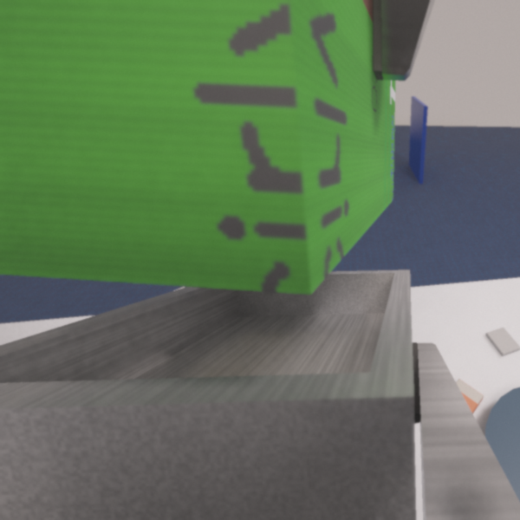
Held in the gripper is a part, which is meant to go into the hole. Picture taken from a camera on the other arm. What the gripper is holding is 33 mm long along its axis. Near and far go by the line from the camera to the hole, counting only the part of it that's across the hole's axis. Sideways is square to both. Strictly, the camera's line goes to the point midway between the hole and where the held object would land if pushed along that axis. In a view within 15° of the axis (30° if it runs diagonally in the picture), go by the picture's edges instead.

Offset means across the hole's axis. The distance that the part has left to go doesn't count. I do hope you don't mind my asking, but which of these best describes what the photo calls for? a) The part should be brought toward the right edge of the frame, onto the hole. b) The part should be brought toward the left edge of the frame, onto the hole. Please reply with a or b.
a

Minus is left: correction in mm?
3.0 mm

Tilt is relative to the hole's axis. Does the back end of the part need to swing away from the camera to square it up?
Yes

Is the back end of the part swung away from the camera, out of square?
No

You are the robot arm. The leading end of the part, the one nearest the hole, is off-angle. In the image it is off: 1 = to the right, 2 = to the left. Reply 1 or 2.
1

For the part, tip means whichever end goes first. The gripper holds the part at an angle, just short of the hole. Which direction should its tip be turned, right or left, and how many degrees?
Left, 2.0 degrees

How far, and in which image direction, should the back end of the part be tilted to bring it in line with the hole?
2.0° to the right

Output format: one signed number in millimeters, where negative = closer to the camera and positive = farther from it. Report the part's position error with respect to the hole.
-6.2

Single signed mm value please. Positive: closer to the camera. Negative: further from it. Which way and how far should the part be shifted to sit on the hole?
-6.2

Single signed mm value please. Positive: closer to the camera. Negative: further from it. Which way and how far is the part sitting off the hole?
6.2
